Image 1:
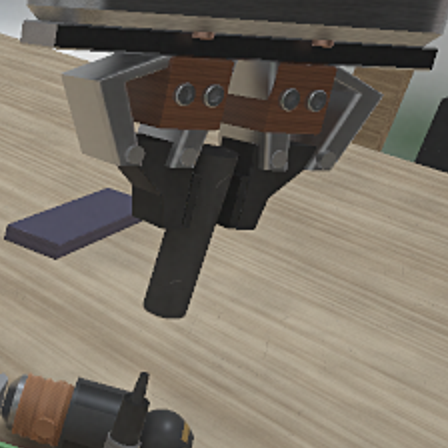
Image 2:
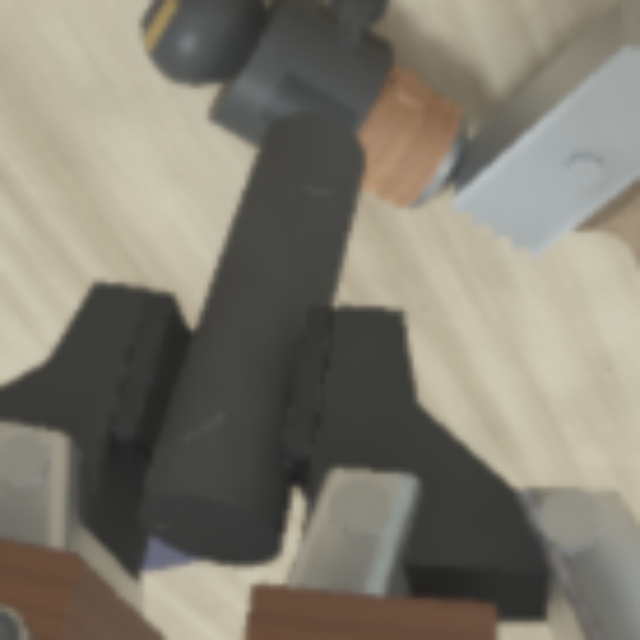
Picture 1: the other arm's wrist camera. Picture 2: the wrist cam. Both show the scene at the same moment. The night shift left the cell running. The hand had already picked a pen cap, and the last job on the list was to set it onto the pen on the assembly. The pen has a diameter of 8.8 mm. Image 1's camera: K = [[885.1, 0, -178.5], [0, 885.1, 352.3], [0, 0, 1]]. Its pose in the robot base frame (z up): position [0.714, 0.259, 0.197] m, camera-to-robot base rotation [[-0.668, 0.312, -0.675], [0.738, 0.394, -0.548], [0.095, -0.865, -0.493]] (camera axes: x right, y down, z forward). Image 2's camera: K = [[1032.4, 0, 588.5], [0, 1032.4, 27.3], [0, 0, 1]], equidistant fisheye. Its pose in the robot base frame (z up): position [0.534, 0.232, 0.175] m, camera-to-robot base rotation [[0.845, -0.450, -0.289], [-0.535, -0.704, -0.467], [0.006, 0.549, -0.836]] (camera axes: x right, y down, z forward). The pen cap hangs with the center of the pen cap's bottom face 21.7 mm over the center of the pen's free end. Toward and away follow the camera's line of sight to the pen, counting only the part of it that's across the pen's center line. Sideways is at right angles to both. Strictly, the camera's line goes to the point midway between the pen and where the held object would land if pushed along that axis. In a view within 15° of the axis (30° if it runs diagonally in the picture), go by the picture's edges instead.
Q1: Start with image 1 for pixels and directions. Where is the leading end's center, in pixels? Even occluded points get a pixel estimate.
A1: [163, 310]
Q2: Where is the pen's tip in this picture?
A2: [145, 374]
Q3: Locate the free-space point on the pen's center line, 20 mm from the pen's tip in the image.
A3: [163, 315]
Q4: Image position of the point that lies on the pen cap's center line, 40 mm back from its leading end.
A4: [205, 177]
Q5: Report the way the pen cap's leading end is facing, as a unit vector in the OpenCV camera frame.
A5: [-0.09, 0.87, 0.49]
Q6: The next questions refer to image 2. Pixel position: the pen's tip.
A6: [344, 42]
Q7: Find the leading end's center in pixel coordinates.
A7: [314, 153]
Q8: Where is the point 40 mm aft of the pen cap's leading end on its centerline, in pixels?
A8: [228, 457]
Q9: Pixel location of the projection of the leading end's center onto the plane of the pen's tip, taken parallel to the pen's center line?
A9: [349, 43]
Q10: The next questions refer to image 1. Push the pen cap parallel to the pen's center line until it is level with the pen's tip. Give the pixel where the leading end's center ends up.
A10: [143, 373]
